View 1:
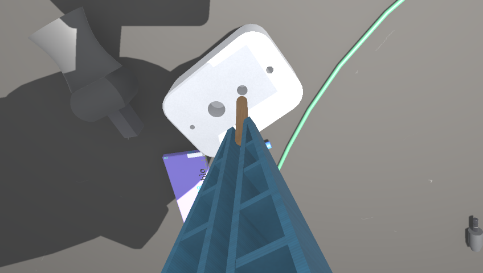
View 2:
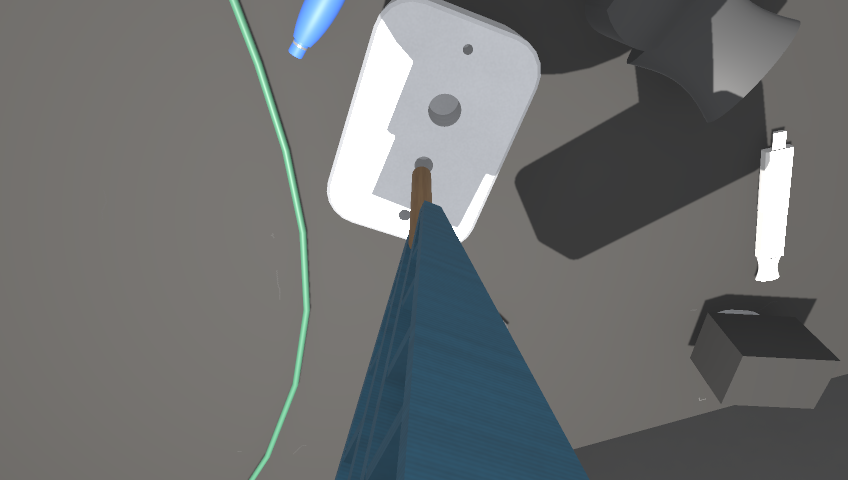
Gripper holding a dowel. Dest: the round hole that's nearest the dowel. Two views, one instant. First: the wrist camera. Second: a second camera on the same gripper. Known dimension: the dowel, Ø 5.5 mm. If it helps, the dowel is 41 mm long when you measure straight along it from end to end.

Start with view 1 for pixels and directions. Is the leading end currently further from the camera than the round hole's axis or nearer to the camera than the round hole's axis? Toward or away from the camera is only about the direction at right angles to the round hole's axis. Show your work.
View 1: leading end at [241, 101], round hole at [242, 90]
View 2: leading end at [421, 175], round hole at [423, 165]
Let g be the gap along the axis, d the offset away from view 1's camera, and s the offset to the right in view 1
s ≈ -0.2 mm
In view 1 it looks 5.4 mm out along the axis: 0.34 g + 0.94 d = 5.4
In view 2 it looks 2.9 mm out along the axis: 0.35 g - 0.79 d + 0.51 s = 2.9
Solving: g = 11.9 mm, d = 1.5 mm
Final answer: further
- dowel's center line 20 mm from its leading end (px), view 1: [242, 117]
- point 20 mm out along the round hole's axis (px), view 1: [242, 104]
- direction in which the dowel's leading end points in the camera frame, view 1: [0.00, -0.47, 0.88]
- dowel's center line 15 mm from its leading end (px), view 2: [421, 196]
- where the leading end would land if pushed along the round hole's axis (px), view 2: [421, 161]
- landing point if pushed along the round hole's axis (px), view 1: [241, 92]
